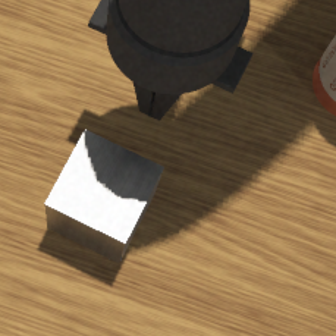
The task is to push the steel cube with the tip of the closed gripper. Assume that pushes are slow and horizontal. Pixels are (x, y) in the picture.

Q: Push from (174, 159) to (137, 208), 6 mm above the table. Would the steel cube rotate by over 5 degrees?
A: Yes.
